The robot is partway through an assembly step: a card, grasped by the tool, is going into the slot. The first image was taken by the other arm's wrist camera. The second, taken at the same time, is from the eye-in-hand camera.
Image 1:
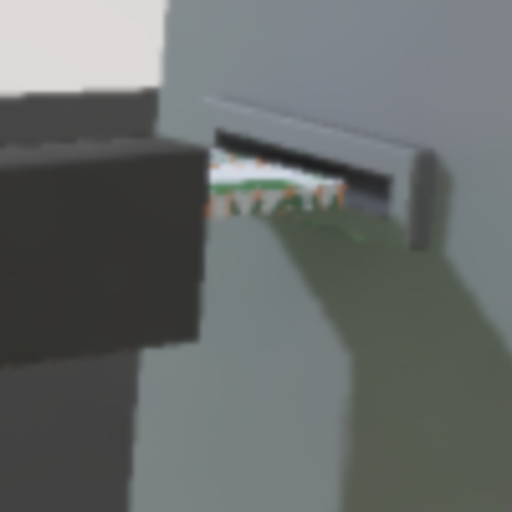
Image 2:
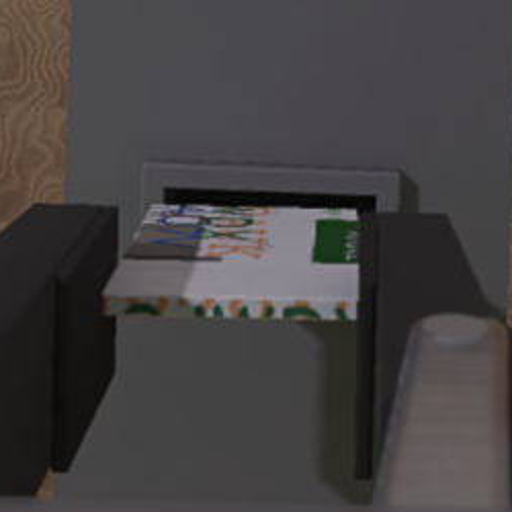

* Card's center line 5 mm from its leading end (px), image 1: [219, 176]
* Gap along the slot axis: 3 mm
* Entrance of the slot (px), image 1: [299, 172]

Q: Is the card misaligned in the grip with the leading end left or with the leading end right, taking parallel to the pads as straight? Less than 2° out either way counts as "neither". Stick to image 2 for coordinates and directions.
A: neither
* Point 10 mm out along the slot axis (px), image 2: [265, 230]
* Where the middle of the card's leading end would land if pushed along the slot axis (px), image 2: [256, 208]
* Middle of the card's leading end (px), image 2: [254, 215]
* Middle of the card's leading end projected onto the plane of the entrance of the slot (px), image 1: [287, 170]
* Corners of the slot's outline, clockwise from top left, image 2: [164, 188], [377, 196], [376, 226], [163, 218]

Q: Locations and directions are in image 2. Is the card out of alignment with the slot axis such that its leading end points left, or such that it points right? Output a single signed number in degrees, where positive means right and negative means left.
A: 0

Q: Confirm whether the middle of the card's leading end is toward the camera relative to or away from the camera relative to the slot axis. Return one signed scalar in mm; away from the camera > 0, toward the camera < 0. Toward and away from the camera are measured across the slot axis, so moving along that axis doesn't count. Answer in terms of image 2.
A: 1
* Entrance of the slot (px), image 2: [270, 207]

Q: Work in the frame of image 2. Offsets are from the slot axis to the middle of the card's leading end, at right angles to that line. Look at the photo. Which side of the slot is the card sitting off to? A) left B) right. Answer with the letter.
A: A

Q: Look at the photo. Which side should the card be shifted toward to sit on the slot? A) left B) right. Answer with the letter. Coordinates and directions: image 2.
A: B
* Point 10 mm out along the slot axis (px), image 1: [216, 178]
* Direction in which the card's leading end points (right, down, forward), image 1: [0.84, -0.11, 0.54]
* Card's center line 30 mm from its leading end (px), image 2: [232, 300]
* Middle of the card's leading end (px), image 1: [260, 172]

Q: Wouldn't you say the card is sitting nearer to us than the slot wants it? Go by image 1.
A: No

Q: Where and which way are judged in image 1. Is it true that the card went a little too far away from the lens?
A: Yes

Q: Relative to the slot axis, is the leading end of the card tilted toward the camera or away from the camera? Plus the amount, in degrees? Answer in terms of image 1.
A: 0°
